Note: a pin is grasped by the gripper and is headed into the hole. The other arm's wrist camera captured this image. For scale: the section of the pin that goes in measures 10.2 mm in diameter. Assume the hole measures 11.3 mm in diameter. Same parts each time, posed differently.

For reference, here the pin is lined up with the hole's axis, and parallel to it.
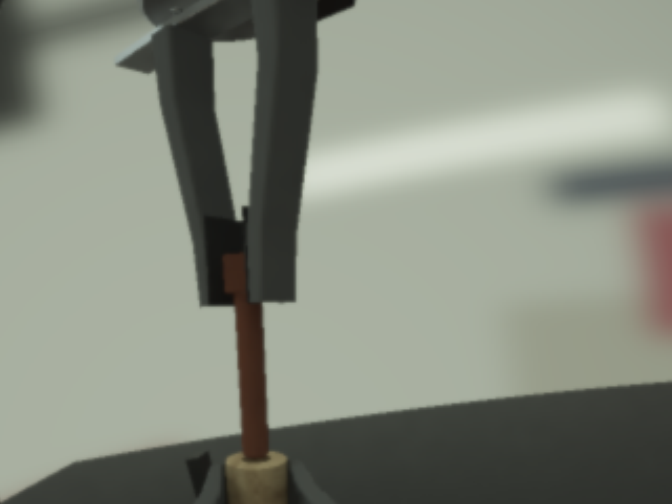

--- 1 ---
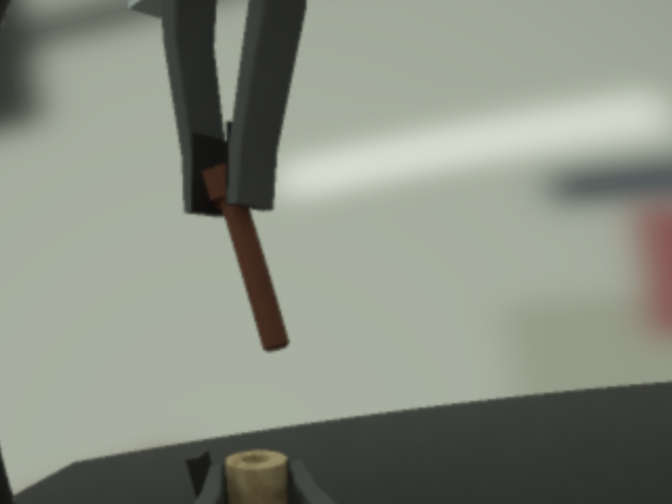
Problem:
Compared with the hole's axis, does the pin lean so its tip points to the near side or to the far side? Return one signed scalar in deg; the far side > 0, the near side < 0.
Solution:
-10
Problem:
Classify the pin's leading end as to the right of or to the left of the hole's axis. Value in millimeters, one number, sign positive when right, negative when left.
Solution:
+9

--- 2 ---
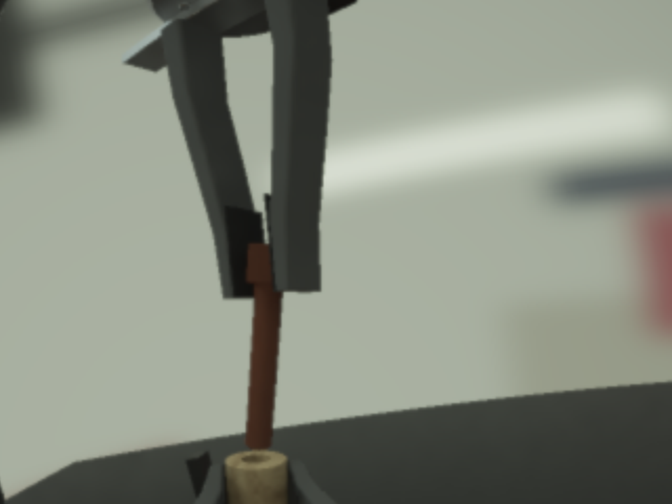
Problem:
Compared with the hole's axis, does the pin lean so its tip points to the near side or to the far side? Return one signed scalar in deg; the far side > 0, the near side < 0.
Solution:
+5
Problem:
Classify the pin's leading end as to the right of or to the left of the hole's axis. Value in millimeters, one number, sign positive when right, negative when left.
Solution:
+1

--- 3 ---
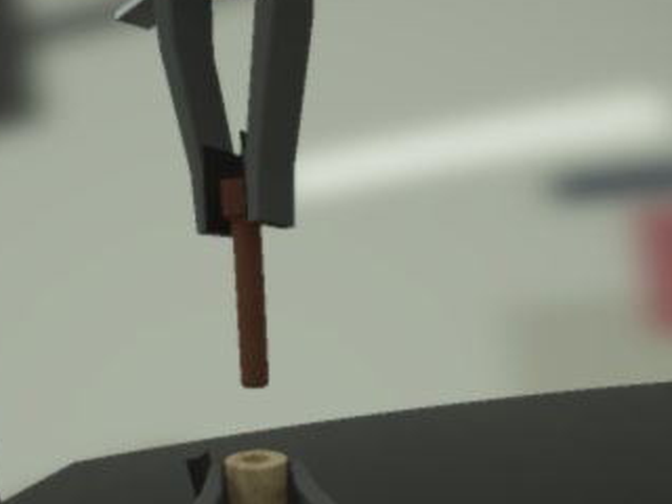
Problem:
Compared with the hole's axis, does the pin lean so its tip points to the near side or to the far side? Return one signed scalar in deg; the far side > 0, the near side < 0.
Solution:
0
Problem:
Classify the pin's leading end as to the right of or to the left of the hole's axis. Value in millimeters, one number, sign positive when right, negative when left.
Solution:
+1

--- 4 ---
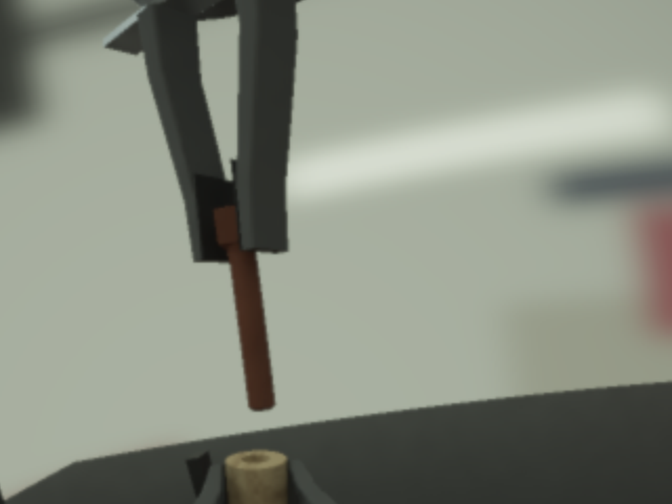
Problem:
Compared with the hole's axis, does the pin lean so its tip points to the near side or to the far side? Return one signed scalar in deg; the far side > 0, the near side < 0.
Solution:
-3
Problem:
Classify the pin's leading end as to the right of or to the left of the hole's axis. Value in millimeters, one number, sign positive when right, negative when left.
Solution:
+3

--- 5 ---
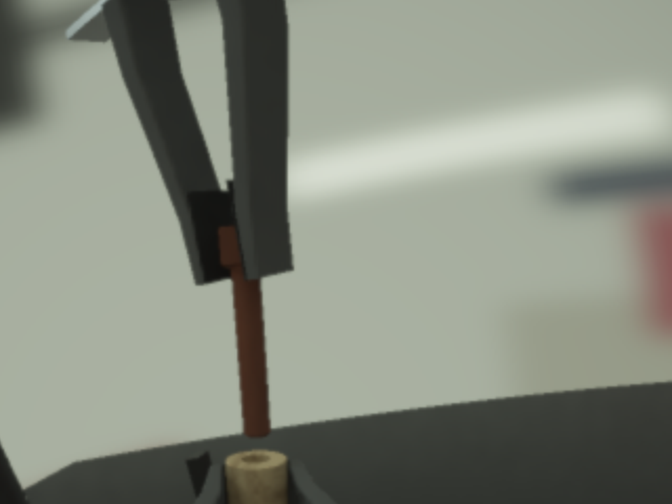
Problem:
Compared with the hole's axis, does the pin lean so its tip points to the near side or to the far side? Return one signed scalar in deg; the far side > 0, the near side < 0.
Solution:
0
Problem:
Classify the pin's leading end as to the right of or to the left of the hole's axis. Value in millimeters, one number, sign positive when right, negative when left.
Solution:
+1

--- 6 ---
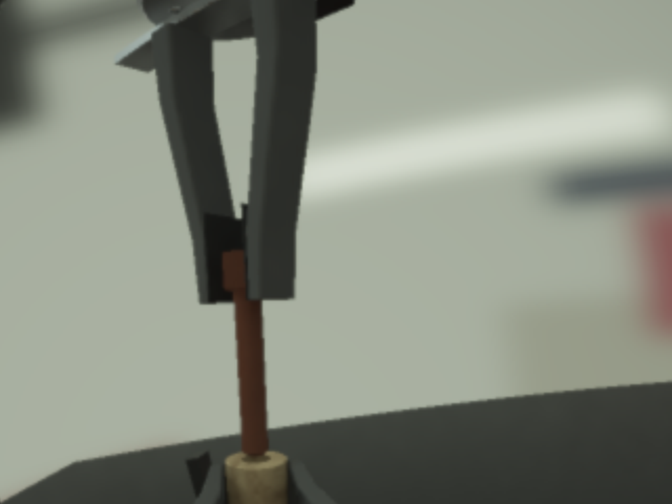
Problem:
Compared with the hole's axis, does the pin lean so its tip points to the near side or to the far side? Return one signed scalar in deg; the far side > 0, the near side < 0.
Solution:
0
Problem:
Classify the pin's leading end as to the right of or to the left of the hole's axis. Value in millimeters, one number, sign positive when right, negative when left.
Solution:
0
